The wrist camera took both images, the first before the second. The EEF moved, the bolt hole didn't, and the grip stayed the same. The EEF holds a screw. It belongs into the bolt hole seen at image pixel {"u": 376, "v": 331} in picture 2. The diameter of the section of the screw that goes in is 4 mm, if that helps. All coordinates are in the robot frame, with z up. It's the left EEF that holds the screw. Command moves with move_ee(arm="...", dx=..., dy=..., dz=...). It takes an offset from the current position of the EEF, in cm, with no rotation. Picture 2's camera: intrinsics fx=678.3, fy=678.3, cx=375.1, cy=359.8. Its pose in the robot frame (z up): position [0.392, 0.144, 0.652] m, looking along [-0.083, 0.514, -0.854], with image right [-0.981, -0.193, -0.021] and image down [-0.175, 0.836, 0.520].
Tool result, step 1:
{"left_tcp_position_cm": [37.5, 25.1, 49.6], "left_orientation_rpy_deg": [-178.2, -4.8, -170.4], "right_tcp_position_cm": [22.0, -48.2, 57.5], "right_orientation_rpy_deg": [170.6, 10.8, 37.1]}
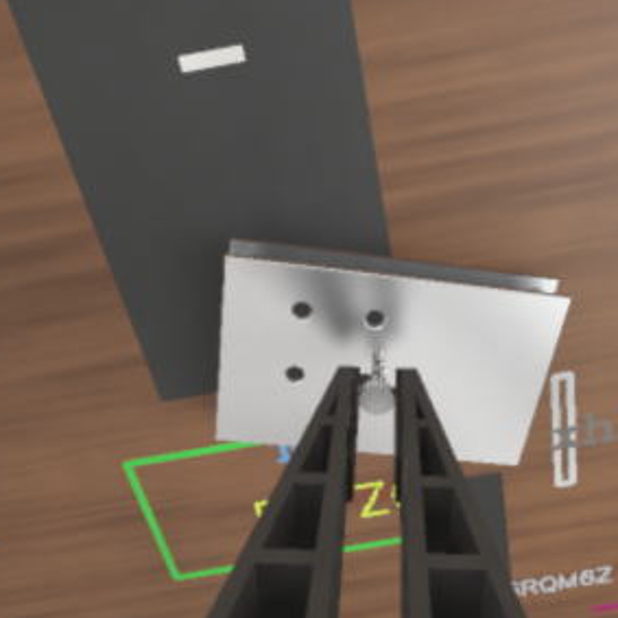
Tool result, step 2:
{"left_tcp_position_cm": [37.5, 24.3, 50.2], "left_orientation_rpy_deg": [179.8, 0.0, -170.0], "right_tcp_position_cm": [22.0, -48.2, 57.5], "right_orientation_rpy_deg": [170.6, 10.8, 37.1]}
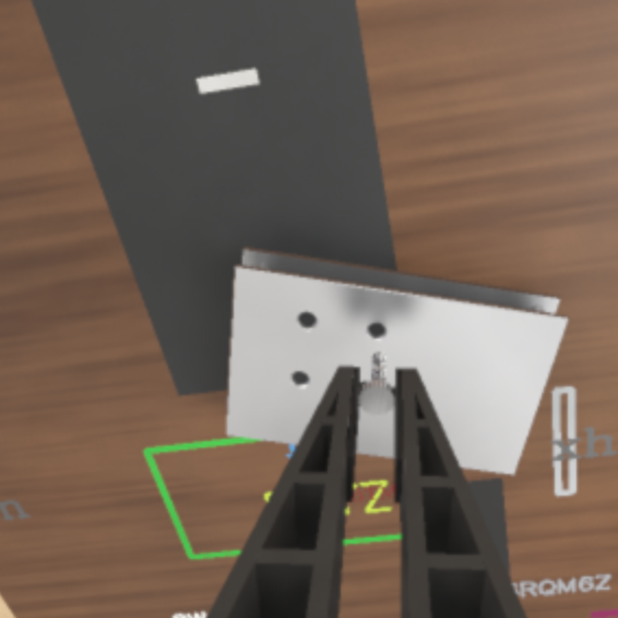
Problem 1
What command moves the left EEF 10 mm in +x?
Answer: move_ee(arm="left", dx=1.0, dy=0.0, dz=0.0)
